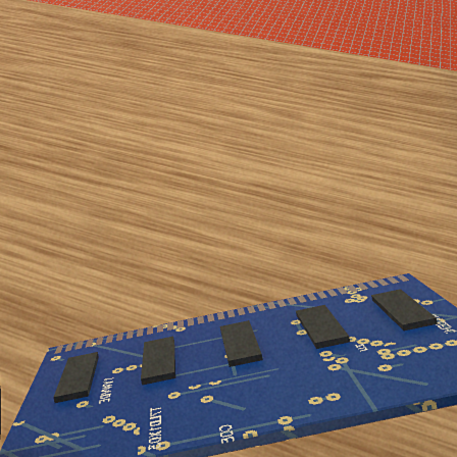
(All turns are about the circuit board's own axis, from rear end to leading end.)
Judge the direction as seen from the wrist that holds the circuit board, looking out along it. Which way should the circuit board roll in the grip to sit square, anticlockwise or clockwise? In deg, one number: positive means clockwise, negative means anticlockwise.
12
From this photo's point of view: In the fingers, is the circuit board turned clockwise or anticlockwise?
anticlockwise
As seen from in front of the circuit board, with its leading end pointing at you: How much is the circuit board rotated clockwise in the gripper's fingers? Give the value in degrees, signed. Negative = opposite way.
12
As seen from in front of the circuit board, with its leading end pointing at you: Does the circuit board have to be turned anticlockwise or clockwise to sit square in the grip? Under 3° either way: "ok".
anticlockwise
